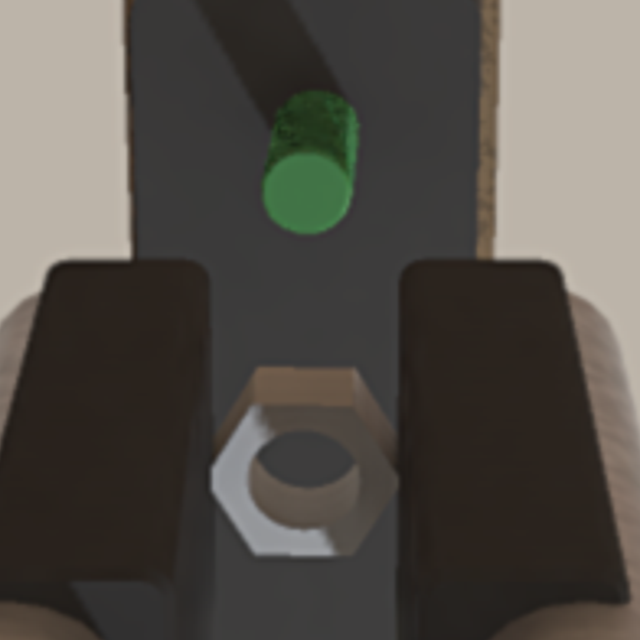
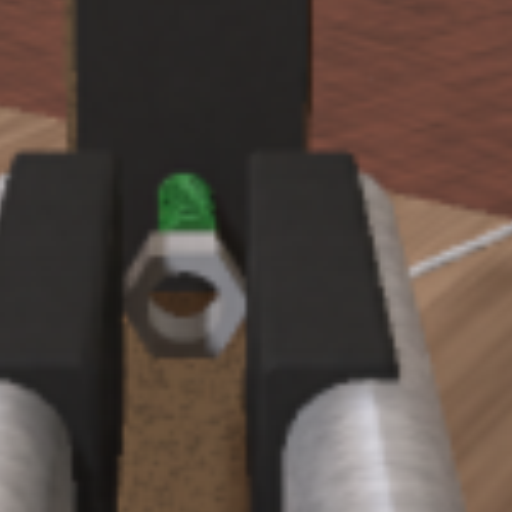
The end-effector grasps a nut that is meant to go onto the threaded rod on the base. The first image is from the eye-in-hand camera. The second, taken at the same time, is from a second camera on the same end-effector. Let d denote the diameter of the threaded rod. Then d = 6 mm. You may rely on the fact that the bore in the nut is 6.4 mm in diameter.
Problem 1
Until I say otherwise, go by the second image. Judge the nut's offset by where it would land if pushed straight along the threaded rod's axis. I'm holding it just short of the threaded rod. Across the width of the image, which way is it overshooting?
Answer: To the left.

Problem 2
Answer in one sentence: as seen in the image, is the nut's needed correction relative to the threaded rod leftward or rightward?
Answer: Its needed correction is rightward.

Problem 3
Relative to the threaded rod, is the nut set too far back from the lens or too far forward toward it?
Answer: Too far forward toward the lens, 6.5 mm.

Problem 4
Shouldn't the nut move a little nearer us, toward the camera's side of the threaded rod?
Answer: No
